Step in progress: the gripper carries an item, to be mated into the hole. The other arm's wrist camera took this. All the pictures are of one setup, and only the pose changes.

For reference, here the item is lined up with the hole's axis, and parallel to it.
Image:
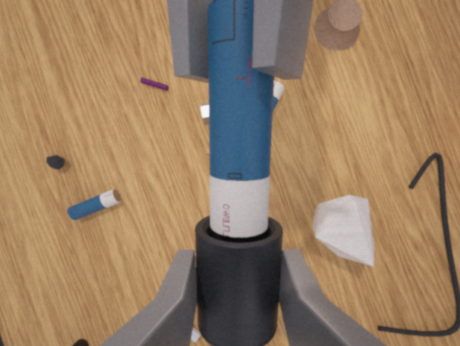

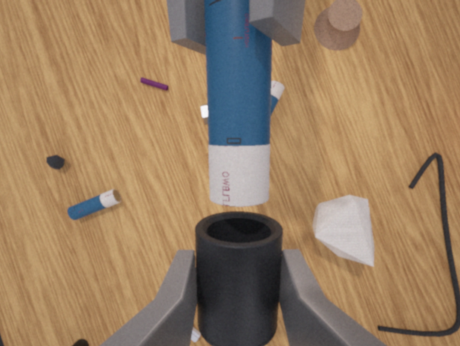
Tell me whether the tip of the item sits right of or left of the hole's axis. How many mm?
0.0 mm
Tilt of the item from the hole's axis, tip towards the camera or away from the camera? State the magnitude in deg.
towards, 2°
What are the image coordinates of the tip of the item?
(239, 198)

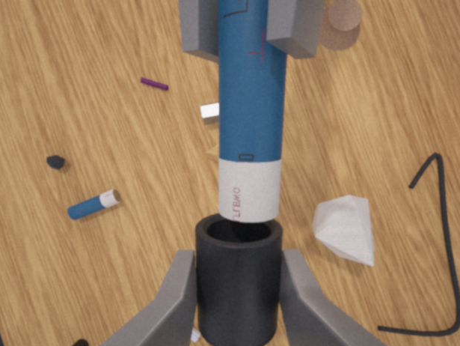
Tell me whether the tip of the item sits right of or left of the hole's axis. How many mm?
right, 3.4 mm
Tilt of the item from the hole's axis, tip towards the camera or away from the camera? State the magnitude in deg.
0°
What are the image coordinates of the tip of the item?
(248, 211)
